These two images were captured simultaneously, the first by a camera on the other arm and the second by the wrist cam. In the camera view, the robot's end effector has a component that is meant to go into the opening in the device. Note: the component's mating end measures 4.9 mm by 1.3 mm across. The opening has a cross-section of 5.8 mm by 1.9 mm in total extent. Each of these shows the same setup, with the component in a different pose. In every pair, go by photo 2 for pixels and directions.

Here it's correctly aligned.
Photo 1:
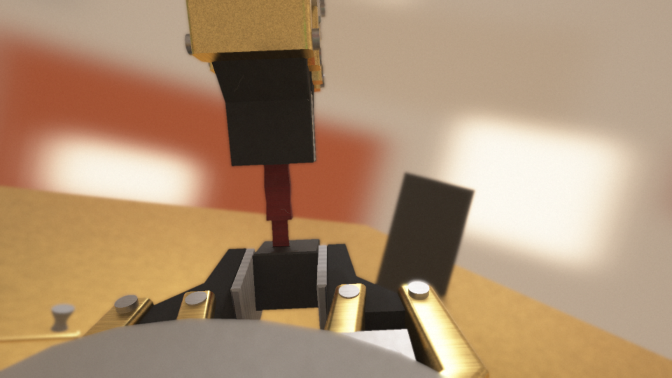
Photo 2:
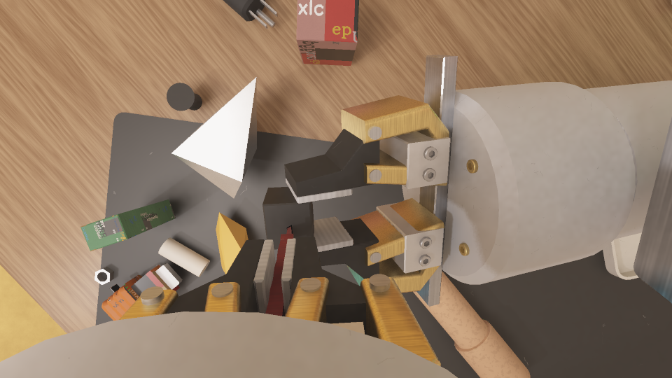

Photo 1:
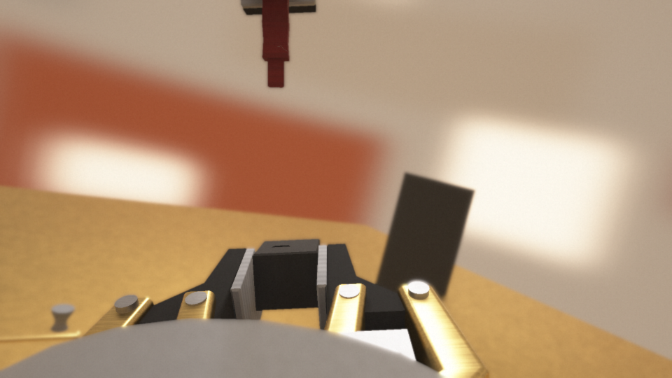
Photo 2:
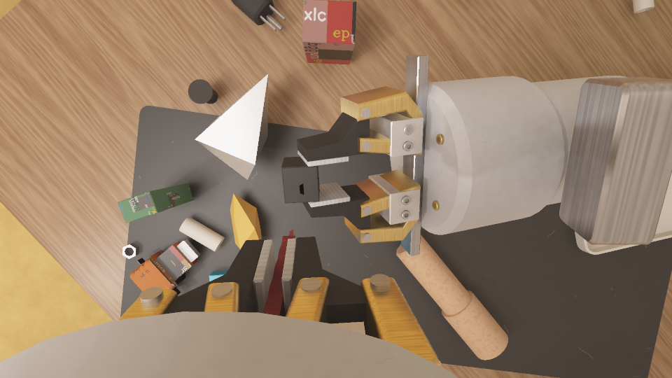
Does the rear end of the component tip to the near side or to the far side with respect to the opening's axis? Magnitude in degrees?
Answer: Near side, 2.5°

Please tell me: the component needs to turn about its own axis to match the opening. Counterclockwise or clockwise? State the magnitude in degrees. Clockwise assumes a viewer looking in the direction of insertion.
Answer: 0.0°

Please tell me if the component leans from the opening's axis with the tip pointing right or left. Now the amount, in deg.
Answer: Right, 1.8°
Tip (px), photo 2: (292, 235)
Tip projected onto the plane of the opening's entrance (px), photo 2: (298, 187)
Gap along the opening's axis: 46.0 mm
